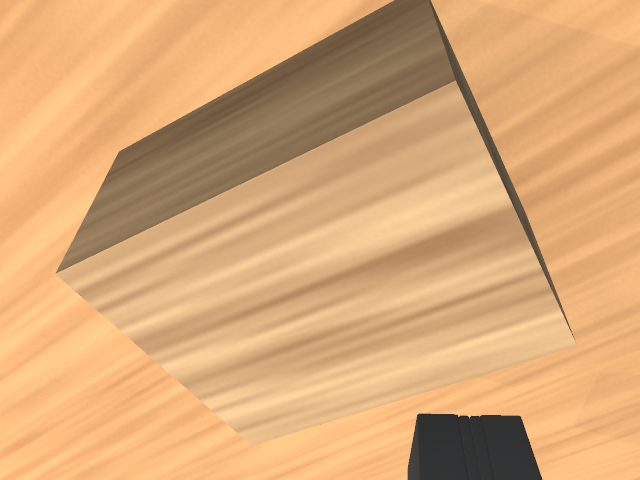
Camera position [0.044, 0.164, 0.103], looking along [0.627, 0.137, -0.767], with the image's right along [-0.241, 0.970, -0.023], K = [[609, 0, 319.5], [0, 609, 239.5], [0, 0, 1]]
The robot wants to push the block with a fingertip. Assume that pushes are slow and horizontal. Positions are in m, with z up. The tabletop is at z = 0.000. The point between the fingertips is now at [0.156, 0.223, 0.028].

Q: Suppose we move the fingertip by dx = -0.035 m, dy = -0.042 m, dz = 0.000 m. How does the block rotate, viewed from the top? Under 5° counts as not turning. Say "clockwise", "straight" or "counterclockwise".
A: clockwise
